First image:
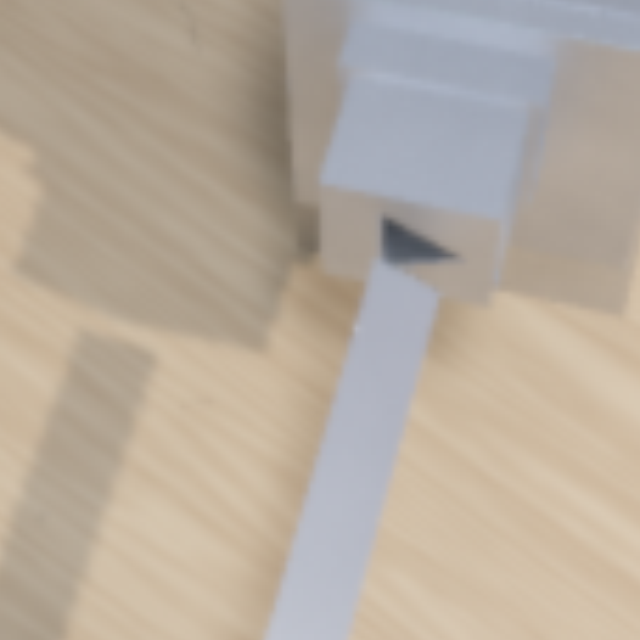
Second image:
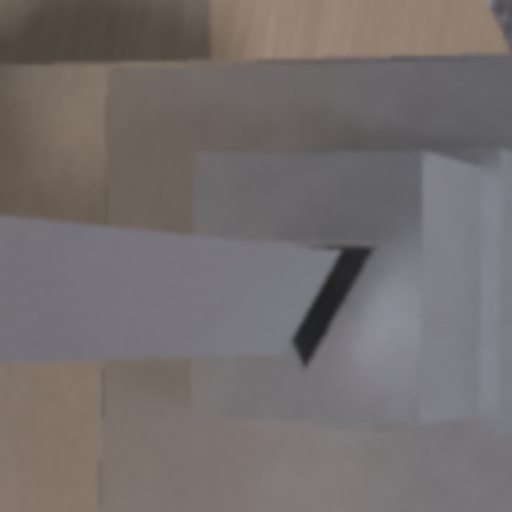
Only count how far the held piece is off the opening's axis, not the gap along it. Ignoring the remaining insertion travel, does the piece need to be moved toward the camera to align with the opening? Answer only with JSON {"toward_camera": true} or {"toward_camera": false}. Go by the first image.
{"toward_camera": false}

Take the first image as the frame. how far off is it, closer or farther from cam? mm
closer, 0.7 mm

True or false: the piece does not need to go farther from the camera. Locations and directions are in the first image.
False
